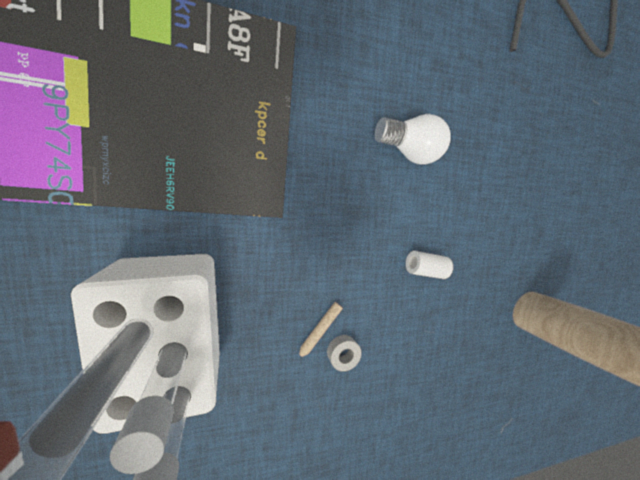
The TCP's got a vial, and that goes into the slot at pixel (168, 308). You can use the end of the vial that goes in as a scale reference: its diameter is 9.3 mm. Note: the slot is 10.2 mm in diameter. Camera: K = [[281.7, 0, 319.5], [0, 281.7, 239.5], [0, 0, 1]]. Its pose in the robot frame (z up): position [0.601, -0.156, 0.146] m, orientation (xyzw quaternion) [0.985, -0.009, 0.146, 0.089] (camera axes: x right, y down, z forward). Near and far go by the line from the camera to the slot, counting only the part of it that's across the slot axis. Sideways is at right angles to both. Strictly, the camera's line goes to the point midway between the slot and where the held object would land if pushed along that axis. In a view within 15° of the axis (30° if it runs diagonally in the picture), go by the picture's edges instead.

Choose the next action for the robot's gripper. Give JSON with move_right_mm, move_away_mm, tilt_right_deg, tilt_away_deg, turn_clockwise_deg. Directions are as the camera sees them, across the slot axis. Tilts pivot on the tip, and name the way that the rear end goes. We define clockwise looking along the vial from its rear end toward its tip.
{"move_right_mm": 4.7, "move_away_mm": -5.3, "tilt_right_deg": 2, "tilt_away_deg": -1, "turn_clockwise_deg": 0}

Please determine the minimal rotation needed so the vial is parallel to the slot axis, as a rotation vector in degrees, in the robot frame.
[1, 2, 0]

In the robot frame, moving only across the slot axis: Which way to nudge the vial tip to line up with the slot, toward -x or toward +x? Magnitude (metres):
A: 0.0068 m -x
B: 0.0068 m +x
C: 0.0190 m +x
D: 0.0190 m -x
B

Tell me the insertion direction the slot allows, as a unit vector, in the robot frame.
[0.00, 0.00, -1.00]

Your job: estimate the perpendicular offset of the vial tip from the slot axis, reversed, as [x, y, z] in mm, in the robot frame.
[6.8, 2.0, 0.0]
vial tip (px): (138, 330)
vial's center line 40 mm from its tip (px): (62, 430)
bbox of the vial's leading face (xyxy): [124, 318, 153, 342]
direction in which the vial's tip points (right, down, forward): [-0.25, -0.17, 0.95]
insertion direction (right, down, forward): [-0.29, -0.17, 0.94]
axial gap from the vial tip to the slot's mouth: 0.0111 m
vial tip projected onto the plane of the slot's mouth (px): (148, 315)
